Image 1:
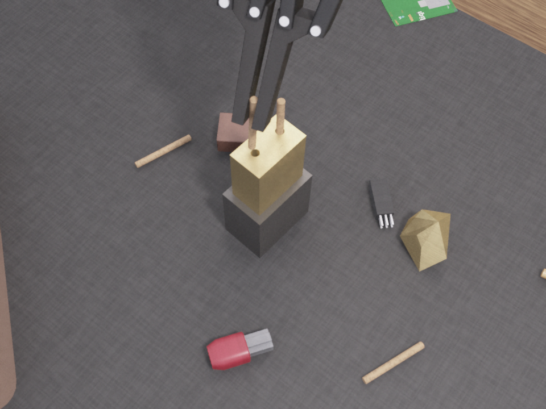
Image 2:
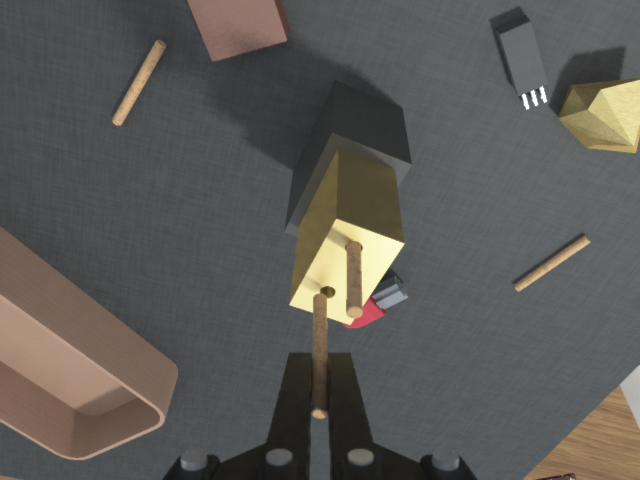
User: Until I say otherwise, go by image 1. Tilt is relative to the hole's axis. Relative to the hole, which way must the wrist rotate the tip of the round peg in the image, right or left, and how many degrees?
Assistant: Right, 2.2 degrees
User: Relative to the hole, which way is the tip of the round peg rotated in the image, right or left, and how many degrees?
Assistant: Left, 2.2 degrees
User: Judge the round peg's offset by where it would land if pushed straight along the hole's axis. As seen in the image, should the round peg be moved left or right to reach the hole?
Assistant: Right
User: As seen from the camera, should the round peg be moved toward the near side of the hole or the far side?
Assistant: near
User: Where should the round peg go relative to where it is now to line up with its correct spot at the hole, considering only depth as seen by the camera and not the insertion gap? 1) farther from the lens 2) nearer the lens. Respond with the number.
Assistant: 2
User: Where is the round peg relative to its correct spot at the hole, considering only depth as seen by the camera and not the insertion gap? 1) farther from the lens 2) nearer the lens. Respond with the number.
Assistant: 1
